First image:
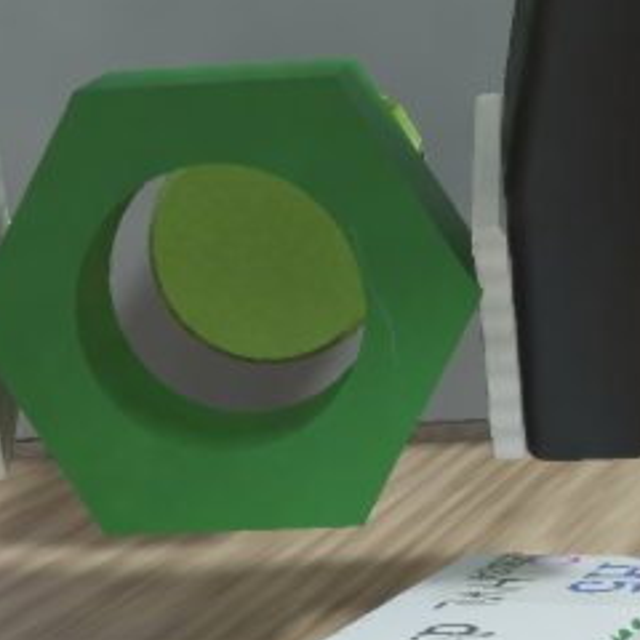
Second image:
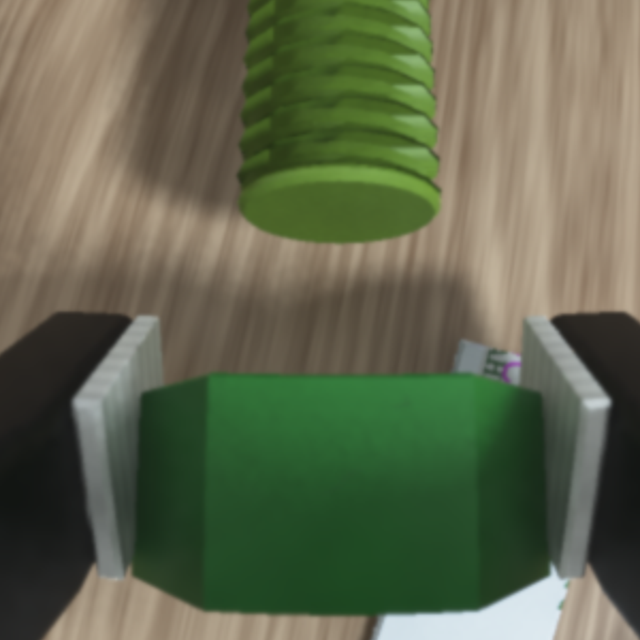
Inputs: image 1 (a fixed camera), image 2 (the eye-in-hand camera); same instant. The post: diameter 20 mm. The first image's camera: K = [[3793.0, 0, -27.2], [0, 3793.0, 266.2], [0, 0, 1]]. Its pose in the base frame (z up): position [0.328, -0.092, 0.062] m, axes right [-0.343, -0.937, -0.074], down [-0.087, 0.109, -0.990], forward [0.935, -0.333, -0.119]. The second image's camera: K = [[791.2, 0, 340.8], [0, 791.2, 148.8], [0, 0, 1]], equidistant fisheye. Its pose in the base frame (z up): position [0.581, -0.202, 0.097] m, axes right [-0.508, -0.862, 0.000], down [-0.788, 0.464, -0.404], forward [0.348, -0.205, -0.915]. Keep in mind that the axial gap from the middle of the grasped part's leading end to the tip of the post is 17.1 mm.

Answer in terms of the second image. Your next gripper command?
It's lined up and straight, so guide it straight on.
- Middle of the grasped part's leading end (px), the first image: [245, 276]
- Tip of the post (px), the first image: [266, 246]
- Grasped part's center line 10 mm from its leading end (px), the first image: [230, 295]
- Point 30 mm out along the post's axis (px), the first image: [223, 298]
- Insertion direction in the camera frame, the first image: [0.18, -0.13, 0.98]
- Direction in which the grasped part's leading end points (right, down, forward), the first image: [0.18, -0.13, 0.98]
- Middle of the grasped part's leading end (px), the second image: [341, 397]
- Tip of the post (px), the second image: [339, 215]
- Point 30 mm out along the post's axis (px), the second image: [339, 540]
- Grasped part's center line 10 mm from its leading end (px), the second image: [341, 508]
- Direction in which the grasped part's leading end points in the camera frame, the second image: [0.00, -0.91, 0.40]
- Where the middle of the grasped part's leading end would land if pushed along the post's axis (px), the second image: [341, 216]
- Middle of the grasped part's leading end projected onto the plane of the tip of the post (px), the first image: [269, 248]
